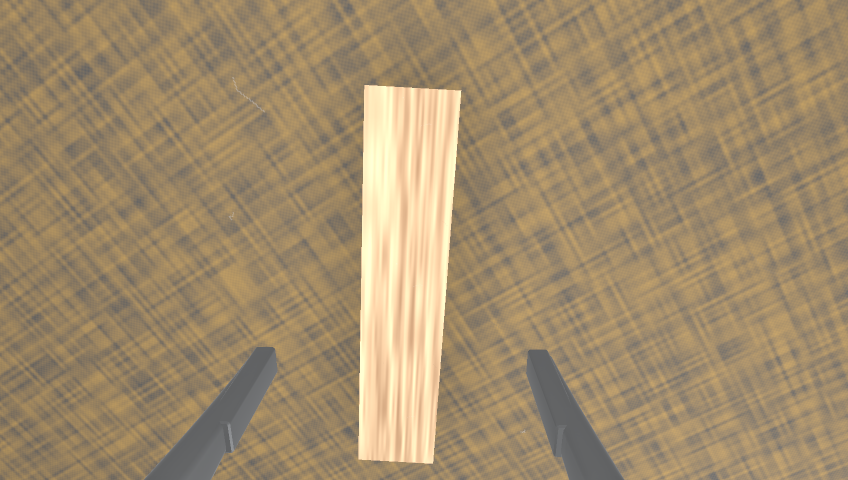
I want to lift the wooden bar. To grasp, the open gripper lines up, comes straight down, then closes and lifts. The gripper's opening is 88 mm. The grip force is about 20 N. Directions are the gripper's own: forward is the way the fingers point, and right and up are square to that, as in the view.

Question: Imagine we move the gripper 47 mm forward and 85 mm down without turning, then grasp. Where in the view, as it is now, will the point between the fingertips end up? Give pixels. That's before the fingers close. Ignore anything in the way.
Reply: (409, 458)

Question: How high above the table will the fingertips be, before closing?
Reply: 17 mm

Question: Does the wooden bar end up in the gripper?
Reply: No.
